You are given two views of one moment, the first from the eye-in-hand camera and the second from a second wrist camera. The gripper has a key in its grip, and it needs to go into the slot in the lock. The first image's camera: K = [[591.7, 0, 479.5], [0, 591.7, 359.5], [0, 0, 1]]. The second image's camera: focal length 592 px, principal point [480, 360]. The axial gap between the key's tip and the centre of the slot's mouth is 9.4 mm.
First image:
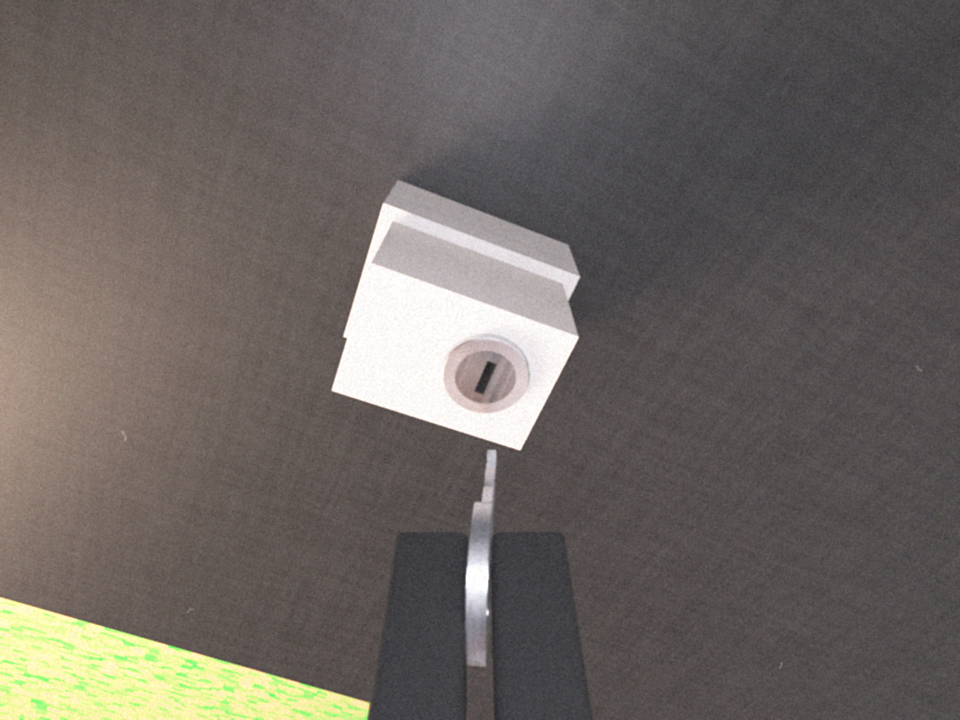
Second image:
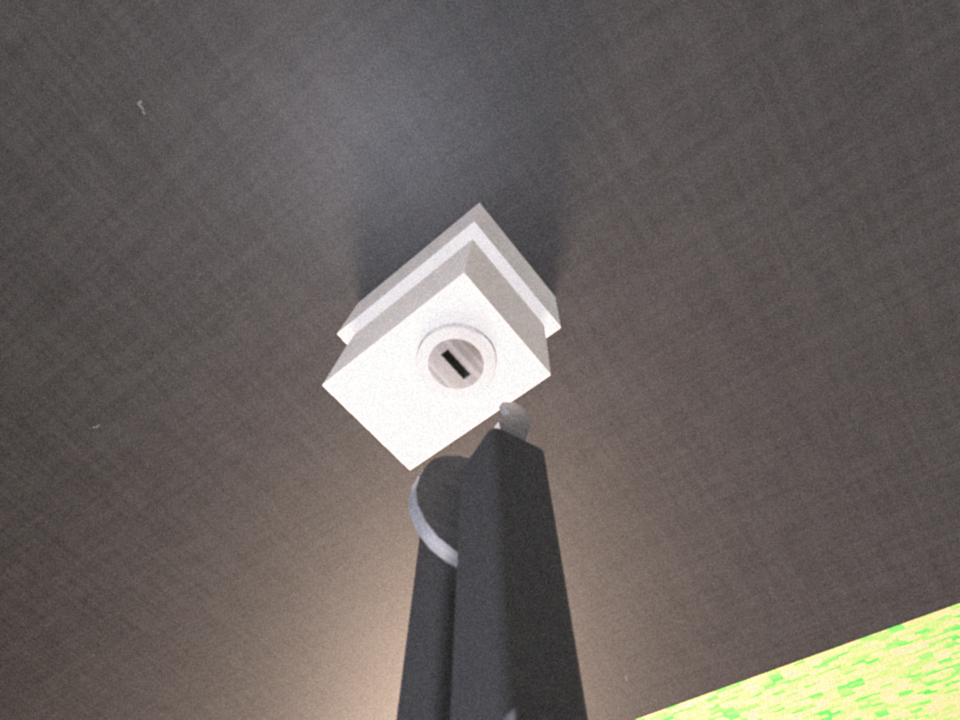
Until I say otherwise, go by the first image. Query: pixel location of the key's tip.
[492, 460]
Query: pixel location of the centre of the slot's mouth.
[485, 377]
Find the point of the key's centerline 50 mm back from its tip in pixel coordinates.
[478, 608]
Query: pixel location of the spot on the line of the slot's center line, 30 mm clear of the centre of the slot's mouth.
[484, 455]
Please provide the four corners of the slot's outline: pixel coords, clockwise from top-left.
[487, 360], [497, 363], [483, 394], [473, 391]
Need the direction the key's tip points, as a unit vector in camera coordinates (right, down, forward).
[0.06, -0.32, 0.95]
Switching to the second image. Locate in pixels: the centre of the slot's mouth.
[455, 364]
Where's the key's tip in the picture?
[516, 408]
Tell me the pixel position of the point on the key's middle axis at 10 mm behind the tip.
[509, 427]
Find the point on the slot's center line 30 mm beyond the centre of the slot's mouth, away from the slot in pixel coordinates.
[443, 426]
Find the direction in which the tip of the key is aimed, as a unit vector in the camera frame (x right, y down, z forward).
[0.23, -0.38, 0.90]
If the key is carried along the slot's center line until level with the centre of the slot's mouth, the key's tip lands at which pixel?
[516, 390]
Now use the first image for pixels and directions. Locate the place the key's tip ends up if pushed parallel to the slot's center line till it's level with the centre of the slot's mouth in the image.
[491, 436]
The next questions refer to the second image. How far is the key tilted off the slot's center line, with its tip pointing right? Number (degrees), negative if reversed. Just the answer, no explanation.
11
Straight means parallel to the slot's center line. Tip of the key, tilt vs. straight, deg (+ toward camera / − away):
-2°
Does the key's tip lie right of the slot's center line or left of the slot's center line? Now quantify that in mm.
right, 16.5 mm
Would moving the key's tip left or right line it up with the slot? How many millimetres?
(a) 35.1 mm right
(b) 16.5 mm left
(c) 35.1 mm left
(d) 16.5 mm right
b
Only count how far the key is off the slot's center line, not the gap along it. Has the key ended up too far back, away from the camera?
Yes
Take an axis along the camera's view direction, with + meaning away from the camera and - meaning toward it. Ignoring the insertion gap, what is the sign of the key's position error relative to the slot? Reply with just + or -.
+
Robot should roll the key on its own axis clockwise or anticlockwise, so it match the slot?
clockwise
